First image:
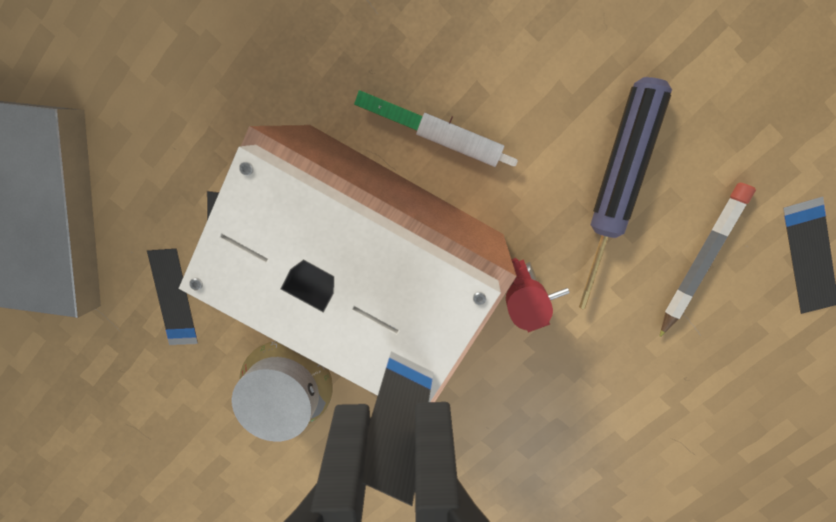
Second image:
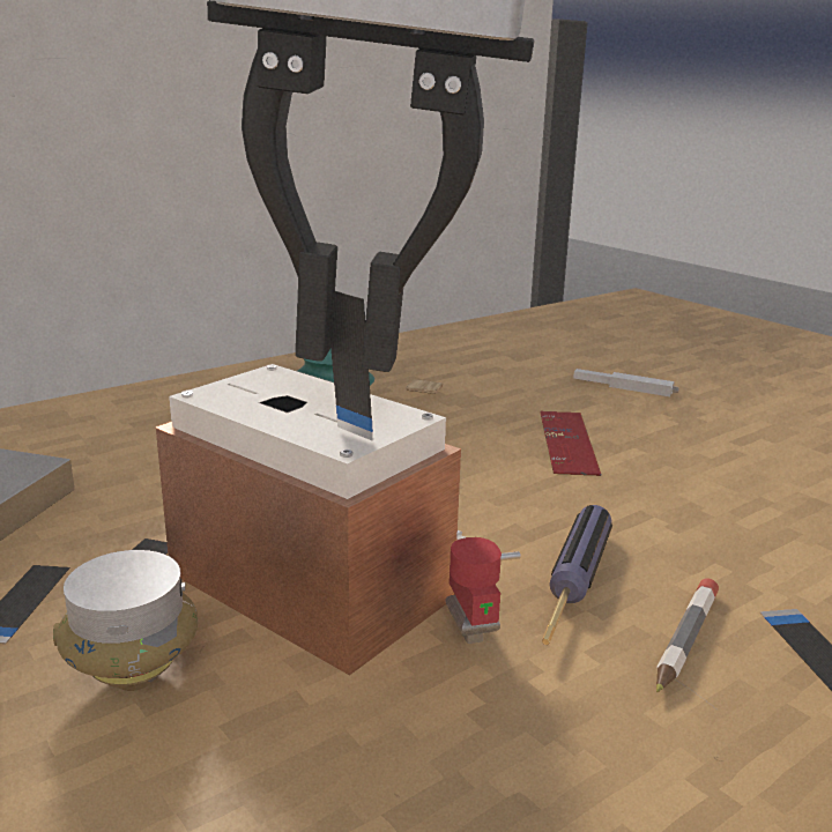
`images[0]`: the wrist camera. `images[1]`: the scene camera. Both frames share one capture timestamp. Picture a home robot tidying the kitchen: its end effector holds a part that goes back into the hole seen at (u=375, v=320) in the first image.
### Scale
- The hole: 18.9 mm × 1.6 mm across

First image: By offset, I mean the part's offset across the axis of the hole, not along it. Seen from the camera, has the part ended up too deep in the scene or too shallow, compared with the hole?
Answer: Too deep

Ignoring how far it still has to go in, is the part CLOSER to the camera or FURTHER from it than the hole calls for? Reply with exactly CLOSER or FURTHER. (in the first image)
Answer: FURTHER

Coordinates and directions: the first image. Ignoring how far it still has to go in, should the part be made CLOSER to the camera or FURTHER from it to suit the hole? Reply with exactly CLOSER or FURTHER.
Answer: CLOSER

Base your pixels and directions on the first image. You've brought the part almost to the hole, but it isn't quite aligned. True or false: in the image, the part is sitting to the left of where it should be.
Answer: False

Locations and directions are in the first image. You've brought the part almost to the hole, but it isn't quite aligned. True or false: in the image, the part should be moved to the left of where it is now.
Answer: True

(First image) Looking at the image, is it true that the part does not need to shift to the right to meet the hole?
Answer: Yes

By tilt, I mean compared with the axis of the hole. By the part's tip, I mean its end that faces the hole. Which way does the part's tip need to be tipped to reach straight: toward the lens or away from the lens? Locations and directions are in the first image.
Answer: Away from the lens, by 9°.

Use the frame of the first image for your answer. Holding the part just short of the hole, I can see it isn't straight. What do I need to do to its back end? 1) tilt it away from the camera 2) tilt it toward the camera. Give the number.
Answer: 2

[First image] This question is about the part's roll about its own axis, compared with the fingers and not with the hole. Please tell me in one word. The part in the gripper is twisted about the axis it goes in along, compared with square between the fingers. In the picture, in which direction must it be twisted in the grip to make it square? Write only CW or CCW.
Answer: CCW

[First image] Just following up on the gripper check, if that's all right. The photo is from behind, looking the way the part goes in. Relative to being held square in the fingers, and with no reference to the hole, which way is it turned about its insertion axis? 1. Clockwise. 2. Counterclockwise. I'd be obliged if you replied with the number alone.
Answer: 1
